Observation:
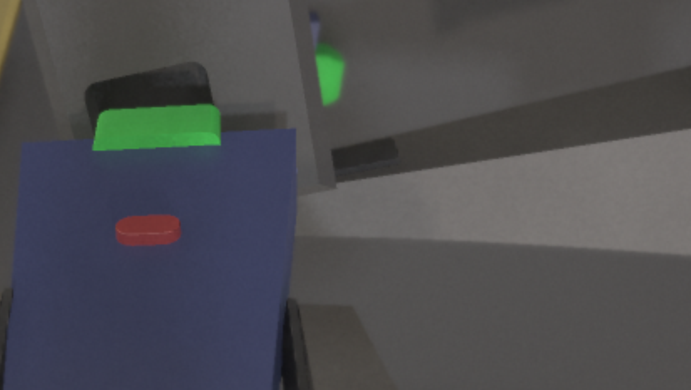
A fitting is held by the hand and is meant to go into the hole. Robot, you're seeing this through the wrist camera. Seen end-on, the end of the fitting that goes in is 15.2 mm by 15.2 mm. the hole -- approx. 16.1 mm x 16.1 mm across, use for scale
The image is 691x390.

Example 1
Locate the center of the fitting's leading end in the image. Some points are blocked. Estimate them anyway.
[163, 146]
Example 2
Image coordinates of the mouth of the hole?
[155, 130]
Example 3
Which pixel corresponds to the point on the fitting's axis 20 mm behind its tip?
[156, 225]
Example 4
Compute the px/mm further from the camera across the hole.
7.3
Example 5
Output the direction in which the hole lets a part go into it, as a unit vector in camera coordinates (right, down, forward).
[0.08, -0.53, 0.84]
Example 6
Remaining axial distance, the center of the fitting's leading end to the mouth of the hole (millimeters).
1.3 mm
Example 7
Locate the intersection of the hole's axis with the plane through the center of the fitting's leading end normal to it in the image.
[155, 134]
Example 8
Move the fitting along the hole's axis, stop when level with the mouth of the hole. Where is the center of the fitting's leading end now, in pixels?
[163, 142]
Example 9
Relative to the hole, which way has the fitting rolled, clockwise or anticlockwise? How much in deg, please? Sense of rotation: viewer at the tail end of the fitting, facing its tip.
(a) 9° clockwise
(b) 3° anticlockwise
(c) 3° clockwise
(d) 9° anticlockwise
a
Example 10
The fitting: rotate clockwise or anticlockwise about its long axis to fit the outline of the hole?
Anticlockwise
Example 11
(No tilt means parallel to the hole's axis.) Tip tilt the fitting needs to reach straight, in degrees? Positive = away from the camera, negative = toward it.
+5°
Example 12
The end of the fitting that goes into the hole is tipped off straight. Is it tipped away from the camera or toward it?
toward
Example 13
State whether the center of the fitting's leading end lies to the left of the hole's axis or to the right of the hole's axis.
Right
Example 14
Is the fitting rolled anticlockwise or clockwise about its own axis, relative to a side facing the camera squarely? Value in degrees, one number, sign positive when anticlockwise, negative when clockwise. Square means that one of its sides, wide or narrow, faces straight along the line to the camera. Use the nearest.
8
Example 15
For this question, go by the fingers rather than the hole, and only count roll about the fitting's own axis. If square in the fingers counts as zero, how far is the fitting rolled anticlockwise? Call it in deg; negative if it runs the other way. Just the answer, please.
7
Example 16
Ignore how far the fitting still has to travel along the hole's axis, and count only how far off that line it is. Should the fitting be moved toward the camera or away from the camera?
toward the camera
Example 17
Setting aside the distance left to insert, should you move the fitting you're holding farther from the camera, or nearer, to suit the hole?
Nearer
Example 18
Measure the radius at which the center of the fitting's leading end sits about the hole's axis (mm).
2.0
